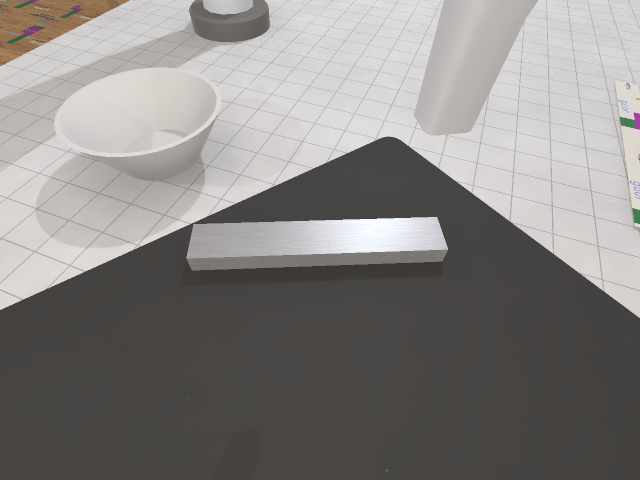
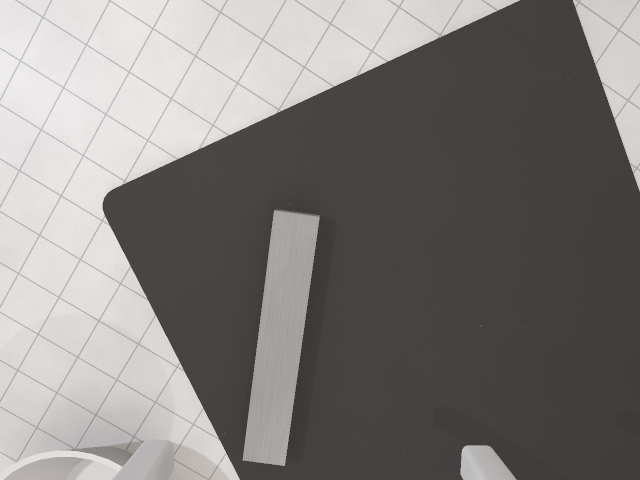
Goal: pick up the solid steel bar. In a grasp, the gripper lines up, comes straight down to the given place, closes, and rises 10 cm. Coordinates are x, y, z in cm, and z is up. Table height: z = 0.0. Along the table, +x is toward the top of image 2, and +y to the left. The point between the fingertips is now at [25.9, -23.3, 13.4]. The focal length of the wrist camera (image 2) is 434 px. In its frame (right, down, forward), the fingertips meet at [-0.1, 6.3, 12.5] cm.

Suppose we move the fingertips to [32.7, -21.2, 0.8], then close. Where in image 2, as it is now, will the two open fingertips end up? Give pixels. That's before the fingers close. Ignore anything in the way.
[207, 202] and [356, 205]

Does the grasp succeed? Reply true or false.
false
